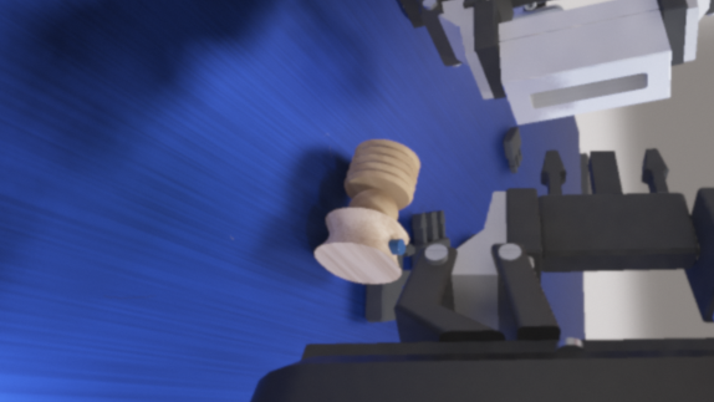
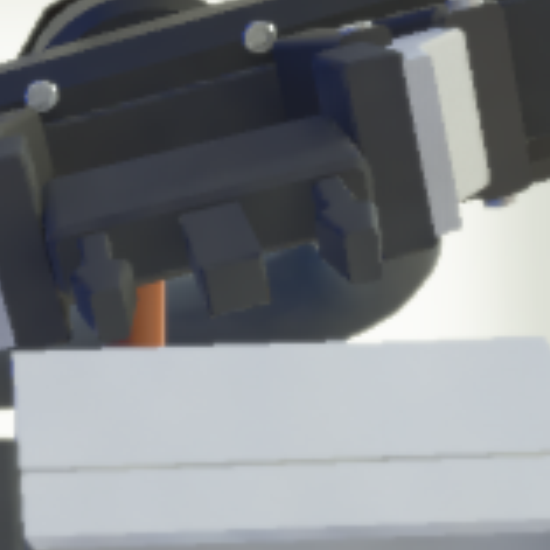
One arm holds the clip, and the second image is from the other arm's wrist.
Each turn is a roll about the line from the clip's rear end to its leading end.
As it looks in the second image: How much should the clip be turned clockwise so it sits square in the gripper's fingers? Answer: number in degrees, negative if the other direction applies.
-2
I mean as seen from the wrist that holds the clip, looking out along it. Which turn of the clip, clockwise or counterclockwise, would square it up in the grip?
Clockwise
